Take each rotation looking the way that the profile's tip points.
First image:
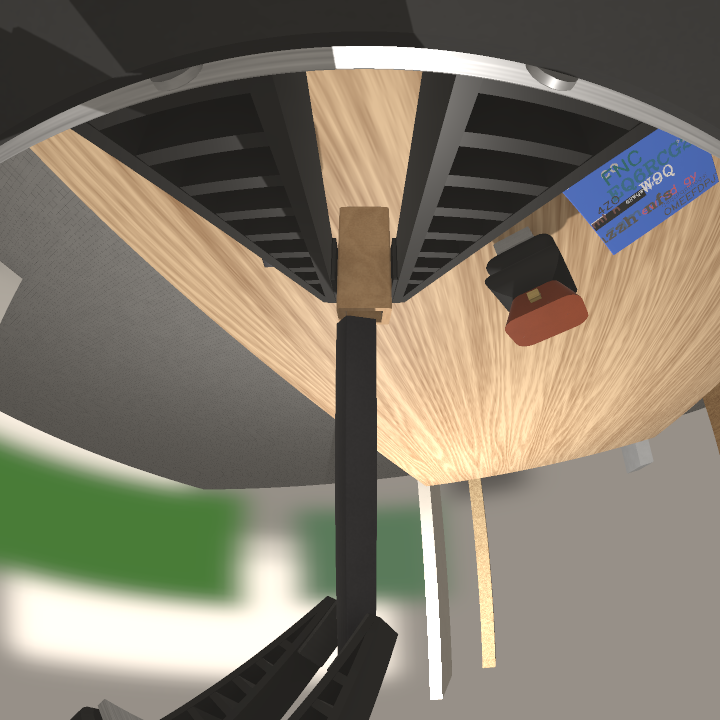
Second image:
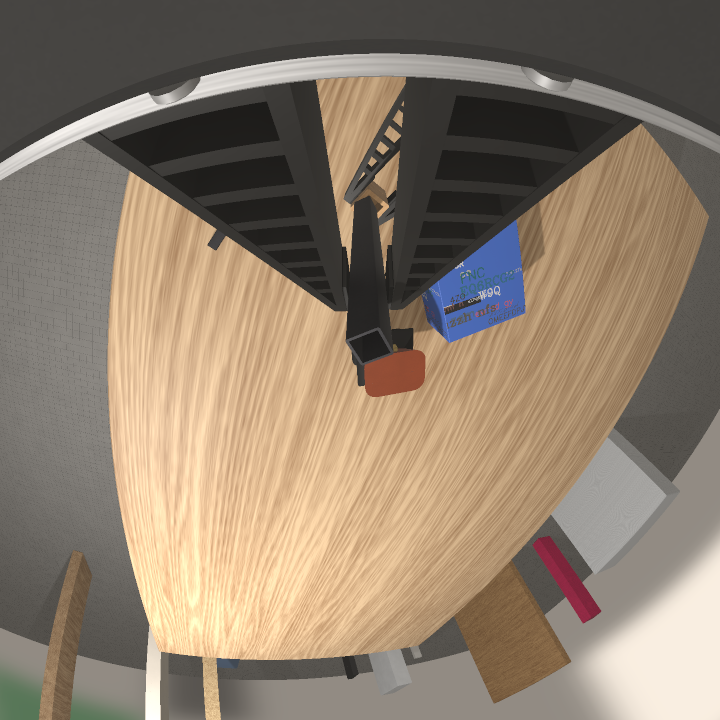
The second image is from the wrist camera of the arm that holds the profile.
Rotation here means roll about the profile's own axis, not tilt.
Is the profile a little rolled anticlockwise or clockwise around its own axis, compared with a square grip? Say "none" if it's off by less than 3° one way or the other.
Anticlockwise
